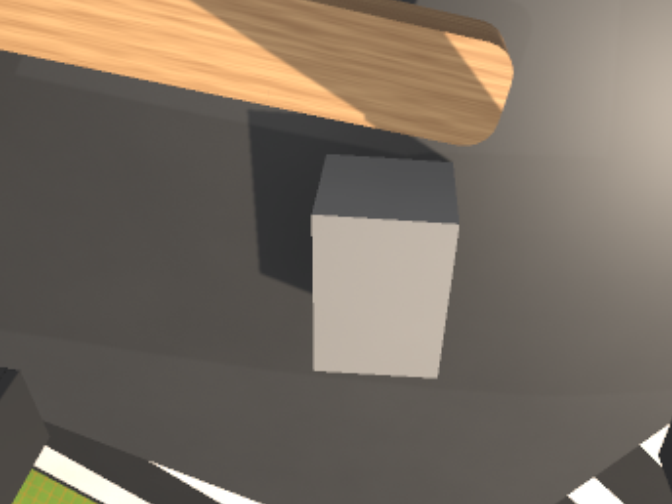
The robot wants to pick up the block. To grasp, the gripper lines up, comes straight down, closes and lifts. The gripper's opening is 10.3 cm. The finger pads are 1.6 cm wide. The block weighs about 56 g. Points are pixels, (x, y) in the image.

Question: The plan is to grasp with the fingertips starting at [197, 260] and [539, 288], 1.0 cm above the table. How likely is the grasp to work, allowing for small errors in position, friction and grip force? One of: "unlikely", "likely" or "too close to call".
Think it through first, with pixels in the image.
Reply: Way in: clear.
The fingers overlap it by 2.1 cm from their tips.
Width at the pads: 3.5 cm
Once gripped, the pads press on it head-on.
Weight: about 56 g
Center of mass: [382, 267], 0.7 cm horizontally from the middle of where it's gripped
The pads can hold that.
Answer: likely
